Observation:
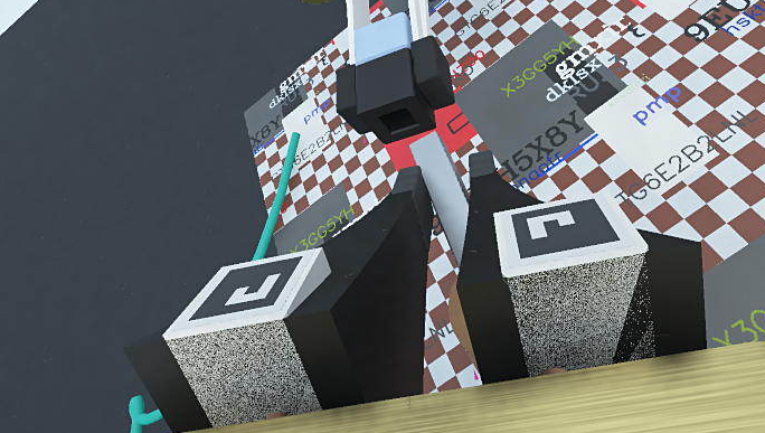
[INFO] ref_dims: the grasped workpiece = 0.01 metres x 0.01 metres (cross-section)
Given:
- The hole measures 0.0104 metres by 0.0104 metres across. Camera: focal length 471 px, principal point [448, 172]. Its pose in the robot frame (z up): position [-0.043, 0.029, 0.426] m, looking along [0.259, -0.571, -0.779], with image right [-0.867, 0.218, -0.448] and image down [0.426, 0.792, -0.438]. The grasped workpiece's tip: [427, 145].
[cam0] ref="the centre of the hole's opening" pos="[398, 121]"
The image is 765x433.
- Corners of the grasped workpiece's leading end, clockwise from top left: [408, 145], [435, 130], [446, 145], [420, 160]
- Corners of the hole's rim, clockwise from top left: [377, 118], [405, 108], [418, 124], [391, 133]
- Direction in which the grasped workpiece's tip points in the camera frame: [-0.34, -0.77, 0.54]
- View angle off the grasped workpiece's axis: 53°
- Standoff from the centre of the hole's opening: 1.32 cm
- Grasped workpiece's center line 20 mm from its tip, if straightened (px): [434, 201]
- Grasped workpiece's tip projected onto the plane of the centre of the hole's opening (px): [423, 112]

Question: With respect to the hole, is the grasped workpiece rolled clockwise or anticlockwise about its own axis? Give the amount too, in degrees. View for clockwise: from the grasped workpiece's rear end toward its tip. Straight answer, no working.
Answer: 1° clockwise

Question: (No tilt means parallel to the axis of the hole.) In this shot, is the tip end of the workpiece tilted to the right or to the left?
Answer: It's tilted to the left.

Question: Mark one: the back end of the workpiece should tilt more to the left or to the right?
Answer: left

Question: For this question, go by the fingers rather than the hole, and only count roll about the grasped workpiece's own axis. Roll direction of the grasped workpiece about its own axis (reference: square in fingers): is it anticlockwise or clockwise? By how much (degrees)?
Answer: 9° anticlockwise

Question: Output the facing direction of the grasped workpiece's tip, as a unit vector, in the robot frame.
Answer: [0.11, -0.99, 0.06]

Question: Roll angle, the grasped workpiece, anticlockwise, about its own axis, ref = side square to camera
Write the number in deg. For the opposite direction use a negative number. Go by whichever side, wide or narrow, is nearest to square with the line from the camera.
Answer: 8

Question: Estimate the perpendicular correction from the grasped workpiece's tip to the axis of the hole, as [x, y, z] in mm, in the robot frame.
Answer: [9.5, -1.2, 0.9]

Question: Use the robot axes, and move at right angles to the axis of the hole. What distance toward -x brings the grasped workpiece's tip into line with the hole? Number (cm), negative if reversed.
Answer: -0.95

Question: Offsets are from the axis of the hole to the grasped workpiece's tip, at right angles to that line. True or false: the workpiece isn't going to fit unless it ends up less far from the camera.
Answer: False

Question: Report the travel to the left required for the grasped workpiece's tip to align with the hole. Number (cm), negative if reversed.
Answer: 0.89

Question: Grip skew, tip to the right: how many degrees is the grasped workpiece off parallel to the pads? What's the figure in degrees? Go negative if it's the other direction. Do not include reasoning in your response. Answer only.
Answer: -14

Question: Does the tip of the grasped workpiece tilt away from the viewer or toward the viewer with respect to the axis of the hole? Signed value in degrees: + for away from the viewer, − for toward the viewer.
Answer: 6

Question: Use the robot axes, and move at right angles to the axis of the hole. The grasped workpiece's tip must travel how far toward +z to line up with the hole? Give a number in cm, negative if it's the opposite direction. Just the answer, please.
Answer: 0.09
